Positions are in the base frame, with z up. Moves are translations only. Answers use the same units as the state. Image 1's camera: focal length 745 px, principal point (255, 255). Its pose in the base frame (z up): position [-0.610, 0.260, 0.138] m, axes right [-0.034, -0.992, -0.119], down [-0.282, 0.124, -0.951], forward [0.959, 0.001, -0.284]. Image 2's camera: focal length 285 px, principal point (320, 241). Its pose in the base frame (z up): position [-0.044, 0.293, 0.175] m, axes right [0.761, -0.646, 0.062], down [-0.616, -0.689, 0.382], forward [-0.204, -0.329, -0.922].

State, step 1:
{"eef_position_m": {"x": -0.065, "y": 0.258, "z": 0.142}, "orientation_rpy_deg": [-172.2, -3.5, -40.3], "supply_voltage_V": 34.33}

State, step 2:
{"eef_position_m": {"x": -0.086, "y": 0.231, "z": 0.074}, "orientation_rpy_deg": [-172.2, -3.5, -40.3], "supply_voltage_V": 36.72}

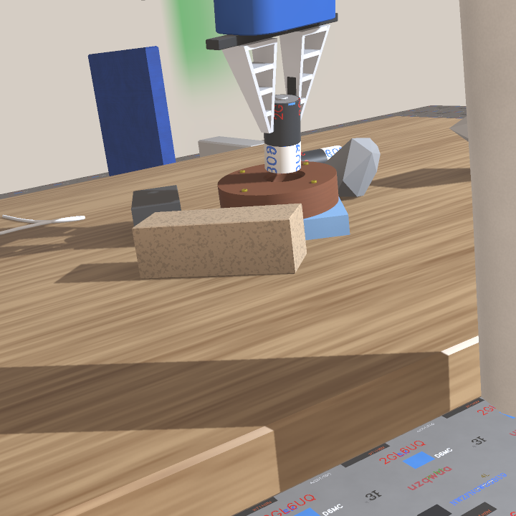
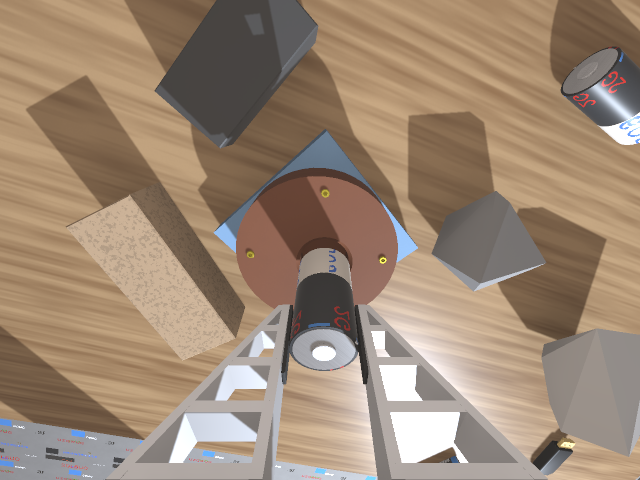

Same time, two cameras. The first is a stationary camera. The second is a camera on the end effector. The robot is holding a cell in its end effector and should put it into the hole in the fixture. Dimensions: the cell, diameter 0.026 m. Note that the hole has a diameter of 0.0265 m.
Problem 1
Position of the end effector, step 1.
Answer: {"x": -0.065, "y": 0.258, "z": 0.142}
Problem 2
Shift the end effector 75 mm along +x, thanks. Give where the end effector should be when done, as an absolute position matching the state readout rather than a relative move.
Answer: {"x": -0.011, "y": 0.231, "z": 0.074}
